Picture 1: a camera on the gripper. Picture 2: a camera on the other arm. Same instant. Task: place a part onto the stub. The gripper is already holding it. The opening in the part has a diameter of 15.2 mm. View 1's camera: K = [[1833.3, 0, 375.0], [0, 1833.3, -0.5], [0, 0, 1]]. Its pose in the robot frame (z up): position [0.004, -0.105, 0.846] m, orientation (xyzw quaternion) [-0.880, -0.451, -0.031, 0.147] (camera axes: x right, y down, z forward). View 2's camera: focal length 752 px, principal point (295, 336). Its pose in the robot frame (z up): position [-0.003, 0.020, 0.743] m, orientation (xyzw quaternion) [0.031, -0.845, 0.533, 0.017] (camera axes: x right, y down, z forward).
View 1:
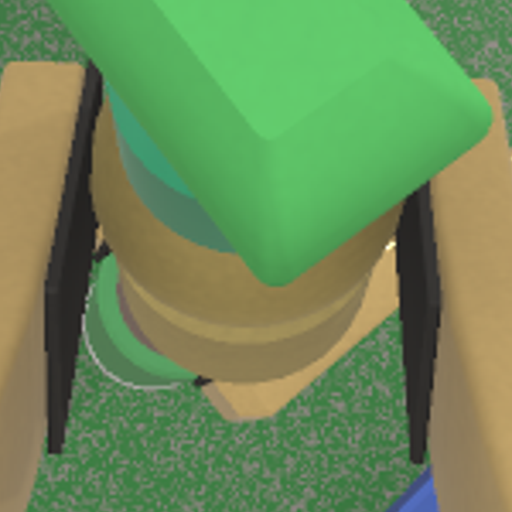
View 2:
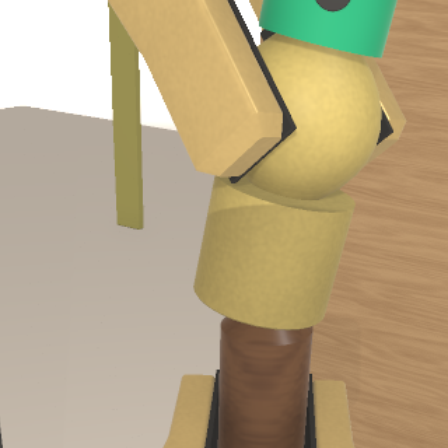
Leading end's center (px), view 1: (245, 259)
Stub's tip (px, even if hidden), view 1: (220, 259)
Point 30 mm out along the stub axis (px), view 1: (262, 222)
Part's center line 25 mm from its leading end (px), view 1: (249, 175)
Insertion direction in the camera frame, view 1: [-0.17, 0.22, 0.96]
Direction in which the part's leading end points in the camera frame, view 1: [-0.08, 0.36, 0.93]
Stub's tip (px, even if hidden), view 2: (267, 313)
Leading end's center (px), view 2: (259, 299)
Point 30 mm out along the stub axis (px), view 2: (277, 108)
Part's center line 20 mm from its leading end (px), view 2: (290, 167)
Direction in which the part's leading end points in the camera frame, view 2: [-0.23, 0.88, 0.41]
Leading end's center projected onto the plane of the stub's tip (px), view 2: (258, 316)
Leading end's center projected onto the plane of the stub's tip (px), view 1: (242, 261)
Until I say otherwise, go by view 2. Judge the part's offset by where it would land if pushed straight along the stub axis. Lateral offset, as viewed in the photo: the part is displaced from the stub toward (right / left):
Left
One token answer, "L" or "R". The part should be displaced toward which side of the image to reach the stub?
R
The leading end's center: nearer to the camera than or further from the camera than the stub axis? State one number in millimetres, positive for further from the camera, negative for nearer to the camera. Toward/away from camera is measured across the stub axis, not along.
-1
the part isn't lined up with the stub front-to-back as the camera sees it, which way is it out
forward, toward the camera
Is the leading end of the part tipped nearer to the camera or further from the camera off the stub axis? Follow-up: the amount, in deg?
1° further
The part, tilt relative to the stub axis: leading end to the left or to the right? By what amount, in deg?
10° left
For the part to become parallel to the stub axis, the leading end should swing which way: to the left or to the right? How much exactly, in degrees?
10° right
